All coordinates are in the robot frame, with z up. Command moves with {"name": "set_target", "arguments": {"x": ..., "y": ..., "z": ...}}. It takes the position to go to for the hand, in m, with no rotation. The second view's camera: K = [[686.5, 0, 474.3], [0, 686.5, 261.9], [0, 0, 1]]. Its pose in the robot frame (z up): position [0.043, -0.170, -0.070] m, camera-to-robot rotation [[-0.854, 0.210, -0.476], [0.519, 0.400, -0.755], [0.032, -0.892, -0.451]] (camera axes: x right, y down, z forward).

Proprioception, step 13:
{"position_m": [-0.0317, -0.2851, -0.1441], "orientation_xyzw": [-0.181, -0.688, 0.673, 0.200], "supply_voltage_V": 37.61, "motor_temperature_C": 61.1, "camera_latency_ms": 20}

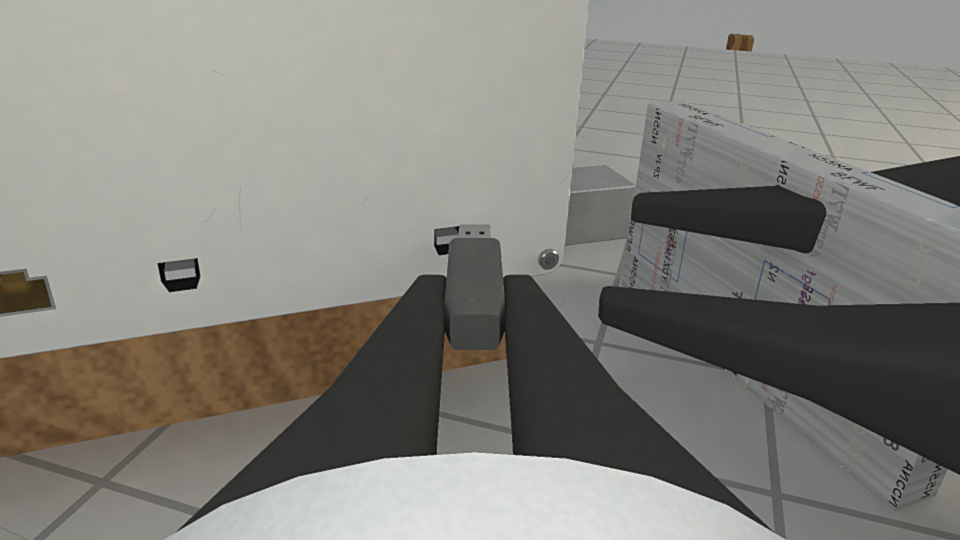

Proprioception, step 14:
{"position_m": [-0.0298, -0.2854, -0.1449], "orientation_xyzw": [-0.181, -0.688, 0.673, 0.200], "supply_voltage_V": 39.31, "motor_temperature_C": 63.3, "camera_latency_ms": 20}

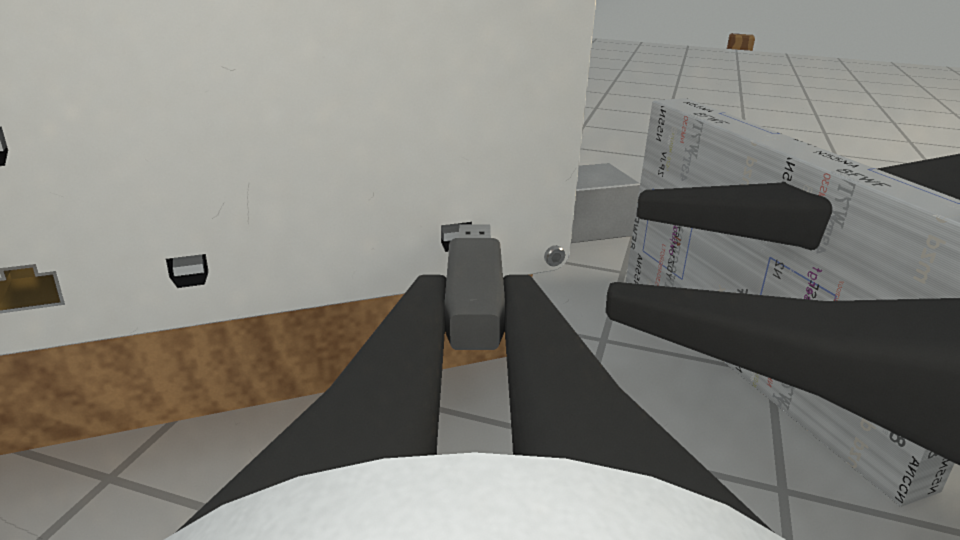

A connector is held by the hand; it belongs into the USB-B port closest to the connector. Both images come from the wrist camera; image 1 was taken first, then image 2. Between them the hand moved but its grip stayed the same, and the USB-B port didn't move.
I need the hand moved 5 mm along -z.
{"name": "set_target", "arguments": {"x": -0.0298, "y": -0.2854, "z": -0.1499}}
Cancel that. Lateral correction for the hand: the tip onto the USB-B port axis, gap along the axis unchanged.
{"name": "set_target", "arguments": {"x": -0.0253, "y": -0.2862, "z": -0.1451}}
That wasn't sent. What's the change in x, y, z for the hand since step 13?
[0.0019, -0.0003, -0.0008]
